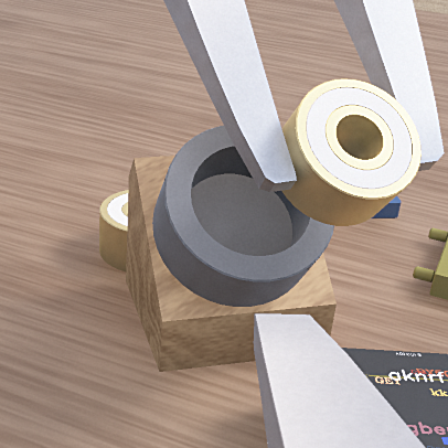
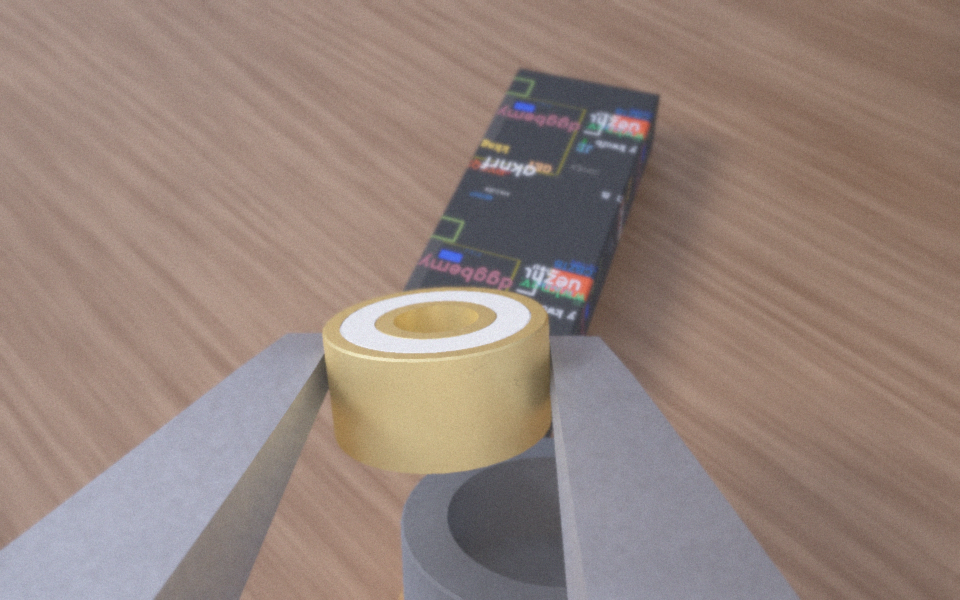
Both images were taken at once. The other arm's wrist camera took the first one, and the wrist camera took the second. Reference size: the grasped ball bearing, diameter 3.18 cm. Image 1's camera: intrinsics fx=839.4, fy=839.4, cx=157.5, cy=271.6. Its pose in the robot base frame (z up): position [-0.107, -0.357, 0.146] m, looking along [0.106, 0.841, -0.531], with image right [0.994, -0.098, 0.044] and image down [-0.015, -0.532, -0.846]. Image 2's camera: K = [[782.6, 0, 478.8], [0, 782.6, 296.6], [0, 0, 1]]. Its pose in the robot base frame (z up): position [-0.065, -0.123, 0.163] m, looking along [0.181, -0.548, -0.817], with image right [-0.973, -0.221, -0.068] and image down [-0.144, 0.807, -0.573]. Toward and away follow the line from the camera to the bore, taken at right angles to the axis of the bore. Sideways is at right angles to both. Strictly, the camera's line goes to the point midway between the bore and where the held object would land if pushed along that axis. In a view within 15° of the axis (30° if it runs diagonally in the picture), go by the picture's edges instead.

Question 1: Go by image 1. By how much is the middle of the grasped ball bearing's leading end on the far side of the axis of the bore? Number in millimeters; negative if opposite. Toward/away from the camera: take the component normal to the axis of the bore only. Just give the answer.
10.9
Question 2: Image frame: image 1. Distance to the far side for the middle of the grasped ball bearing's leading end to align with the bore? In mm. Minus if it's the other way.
-10.9
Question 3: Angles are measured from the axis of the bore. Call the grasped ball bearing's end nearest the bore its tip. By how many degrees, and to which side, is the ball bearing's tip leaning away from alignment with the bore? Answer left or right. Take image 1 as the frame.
4 degrees, left
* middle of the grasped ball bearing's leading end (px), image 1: (331, 167)
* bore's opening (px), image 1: (251, 199)
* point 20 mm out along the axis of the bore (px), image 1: (274, 160)
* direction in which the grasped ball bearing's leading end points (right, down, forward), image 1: [-0.23, 0.35, 0.91]
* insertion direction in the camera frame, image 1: [-0.17, 0.38, 0.91]
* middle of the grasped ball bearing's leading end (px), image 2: (443, 419)
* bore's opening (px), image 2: (554, 513)
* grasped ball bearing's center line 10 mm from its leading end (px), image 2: (438, 355)
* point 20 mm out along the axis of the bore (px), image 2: (558, 394)
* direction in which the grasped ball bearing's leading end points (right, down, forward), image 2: [0.06, 0.96, 0.29]
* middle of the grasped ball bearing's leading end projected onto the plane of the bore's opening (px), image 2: (445, 505)
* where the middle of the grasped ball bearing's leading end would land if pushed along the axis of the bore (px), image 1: (311, 195)
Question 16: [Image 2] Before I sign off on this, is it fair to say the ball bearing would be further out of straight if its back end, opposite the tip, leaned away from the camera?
Yes
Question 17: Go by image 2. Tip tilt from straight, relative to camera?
3° toward the camera.
